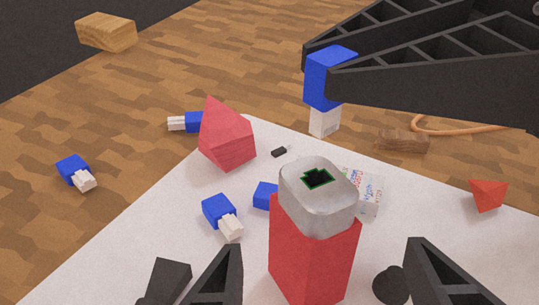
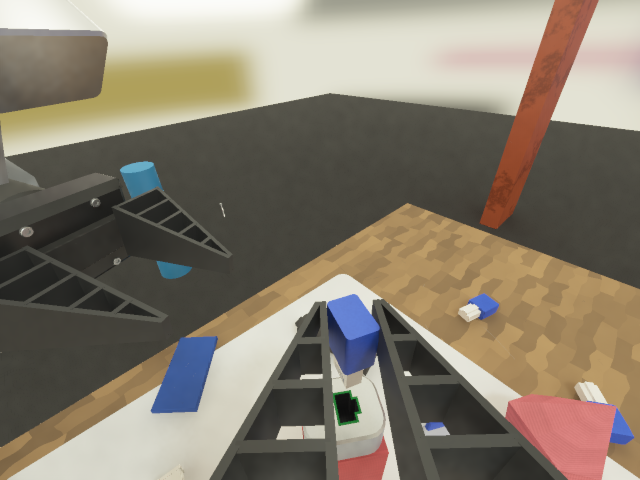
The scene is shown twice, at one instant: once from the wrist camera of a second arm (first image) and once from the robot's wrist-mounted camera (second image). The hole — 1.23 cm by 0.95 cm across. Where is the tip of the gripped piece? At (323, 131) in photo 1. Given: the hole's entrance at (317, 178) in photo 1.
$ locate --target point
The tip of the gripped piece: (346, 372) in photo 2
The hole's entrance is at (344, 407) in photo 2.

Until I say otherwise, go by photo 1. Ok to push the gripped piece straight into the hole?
Not yet. Turn the gripped piece 12 degrees clockwise, as seen from its top. Then push it straight in.

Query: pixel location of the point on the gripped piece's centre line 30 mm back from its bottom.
(331, 66)

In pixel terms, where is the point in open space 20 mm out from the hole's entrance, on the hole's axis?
(321, 145)

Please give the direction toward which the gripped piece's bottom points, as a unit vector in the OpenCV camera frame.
[-0.01, 0.78, 0.62]

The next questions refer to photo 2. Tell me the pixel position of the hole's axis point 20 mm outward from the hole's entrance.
(346, 383)

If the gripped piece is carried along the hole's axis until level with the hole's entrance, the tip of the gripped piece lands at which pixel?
(345, 407)

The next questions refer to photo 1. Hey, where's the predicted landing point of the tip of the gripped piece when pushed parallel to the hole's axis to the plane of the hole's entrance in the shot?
(317, 178)
